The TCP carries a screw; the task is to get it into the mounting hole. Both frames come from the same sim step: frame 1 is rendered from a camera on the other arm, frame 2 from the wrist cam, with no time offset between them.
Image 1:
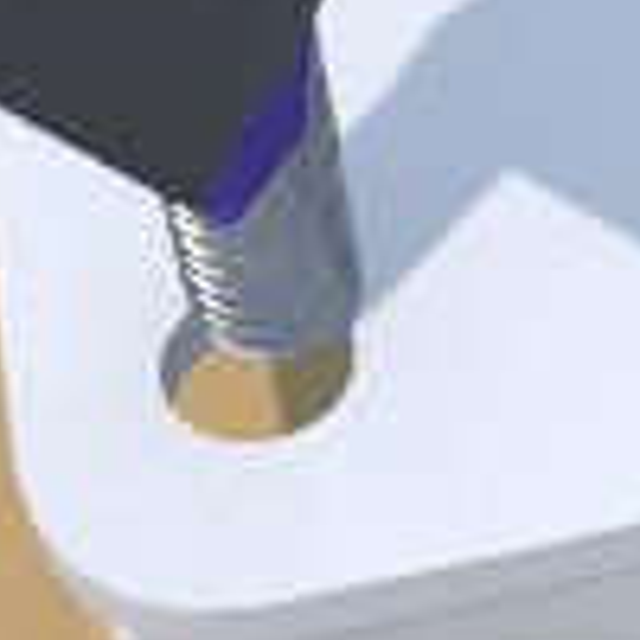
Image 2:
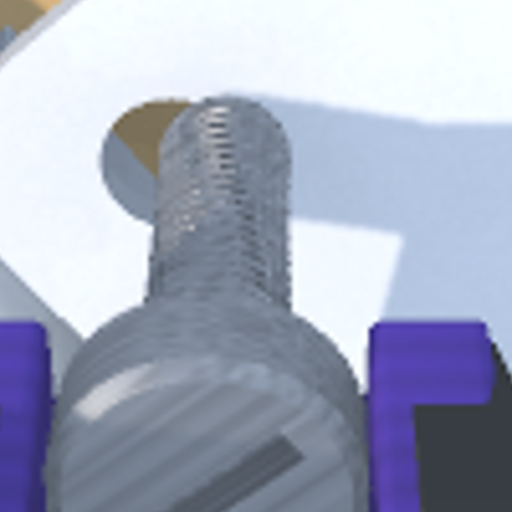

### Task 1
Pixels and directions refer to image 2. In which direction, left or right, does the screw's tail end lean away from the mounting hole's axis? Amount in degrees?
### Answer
Left, 1°

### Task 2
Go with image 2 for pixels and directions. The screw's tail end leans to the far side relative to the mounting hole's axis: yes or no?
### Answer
Yes

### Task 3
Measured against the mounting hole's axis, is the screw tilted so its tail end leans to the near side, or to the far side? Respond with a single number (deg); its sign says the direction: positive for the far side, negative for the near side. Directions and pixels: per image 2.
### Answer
+2

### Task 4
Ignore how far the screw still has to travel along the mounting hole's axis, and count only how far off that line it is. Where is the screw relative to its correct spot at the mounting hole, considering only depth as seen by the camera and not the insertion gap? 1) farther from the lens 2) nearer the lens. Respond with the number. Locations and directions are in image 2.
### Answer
2
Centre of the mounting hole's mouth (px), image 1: (257, 361)
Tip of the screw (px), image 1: (277, 296)
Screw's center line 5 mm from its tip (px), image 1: (264, 241)
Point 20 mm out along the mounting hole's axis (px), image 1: (194, 119)
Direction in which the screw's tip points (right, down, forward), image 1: [-0.02, 0.71, 0.71]
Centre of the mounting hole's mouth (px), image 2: (171, 164)
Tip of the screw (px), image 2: (226, 151)
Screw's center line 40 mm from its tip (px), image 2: (207, 468)
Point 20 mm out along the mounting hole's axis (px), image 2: (160, 296)
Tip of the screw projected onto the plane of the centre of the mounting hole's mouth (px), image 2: (226, 149)
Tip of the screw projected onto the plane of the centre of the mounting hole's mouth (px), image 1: (277, 299)

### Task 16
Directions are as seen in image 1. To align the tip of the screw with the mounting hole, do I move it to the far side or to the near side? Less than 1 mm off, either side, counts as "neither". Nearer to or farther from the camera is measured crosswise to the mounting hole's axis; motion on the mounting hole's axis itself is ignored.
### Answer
Near side

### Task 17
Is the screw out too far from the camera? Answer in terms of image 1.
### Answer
Yes
